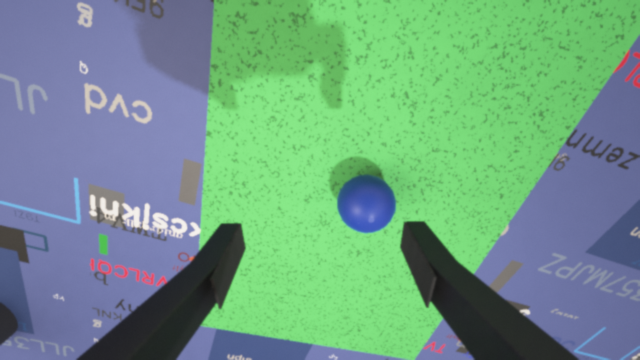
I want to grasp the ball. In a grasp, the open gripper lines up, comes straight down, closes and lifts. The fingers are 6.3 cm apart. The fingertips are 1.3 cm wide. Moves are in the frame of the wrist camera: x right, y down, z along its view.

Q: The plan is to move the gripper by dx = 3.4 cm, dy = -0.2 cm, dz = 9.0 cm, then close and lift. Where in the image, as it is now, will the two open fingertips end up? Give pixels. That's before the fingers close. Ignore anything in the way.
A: [324, 207] and [406, 206]

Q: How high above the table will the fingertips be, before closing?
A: 2.7 cm

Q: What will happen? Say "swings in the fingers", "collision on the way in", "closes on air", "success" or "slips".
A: success

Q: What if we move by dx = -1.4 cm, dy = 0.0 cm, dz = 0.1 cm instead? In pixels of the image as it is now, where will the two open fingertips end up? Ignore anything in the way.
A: [211, 235] and [366, 233]

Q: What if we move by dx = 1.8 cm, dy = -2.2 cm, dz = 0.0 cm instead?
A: [288, 181] and [446, 180]

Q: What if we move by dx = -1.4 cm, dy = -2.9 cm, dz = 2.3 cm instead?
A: [229, 165] and [357, 164]

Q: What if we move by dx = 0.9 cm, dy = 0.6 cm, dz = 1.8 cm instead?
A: [275, 240] and [408, 239]
